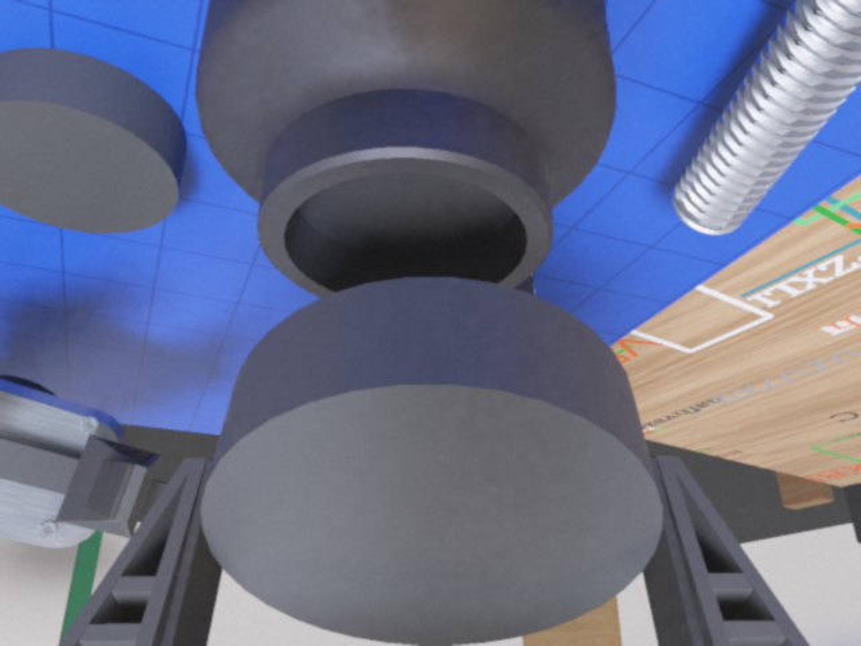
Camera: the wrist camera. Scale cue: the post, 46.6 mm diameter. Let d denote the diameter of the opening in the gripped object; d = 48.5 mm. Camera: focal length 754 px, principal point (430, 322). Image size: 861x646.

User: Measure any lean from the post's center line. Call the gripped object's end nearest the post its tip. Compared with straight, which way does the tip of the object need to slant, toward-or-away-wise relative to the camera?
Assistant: Toward the camera
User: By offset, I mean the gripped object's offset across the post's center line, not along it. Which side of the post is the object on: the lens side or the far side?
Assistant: the lens side
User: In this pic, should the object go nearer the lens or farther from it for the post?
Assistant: Farther
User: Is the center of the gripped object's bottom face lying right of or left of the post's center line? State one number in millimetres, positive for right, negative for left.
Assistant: 3.9
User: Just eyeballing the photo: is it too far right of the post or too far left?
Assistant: It's too far right.
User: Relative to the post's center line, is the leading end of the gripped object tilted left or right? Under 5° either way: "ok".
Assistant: ok
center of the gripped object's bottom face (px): (432, 431)
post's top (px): (406, 248)
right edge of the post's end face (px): (546, 249)
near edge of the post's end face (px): (404, 157)
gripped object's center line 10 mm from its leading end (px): (431, 495)
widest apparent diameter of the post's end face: 284 px
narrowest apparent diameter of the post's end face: 156 px
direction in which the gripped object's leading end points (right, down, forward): [0.01, -0.66, 0.75]
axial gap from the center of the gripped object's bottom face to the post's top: 32.5 mm
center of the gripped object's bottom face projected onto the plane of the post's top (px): (431, 225)
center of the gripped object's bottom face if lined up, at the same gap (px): (403, 447)
